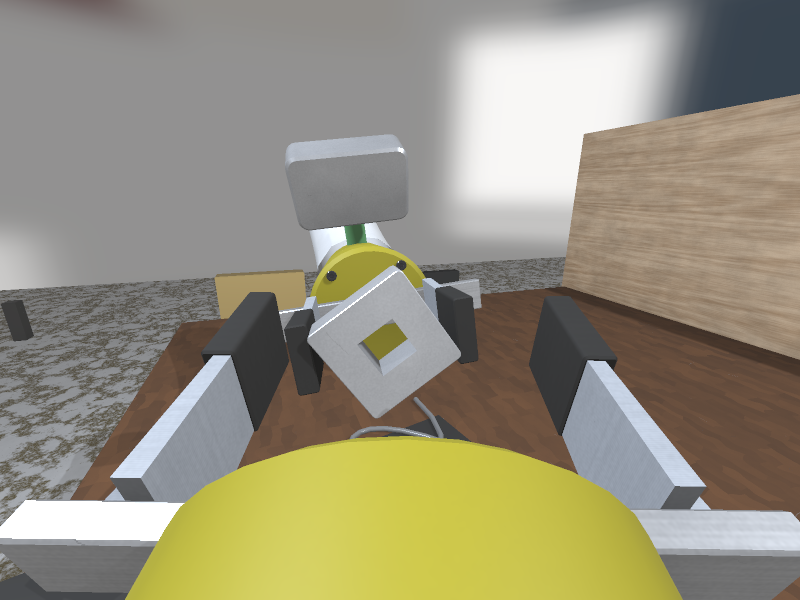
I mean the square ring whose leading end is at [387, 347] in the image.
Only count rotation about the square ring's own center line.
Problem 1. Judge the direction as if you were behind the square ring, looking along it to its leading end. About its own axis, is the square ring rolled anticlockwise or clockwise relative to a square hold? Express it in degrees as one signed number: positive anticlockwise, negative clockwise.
-28
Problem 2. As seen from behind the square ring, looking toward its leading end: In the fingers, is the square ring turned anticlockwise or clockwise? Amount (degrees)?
28° clockwise
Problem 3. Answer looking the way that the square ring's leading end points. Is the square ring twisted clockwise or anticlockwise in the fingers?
Clockwise
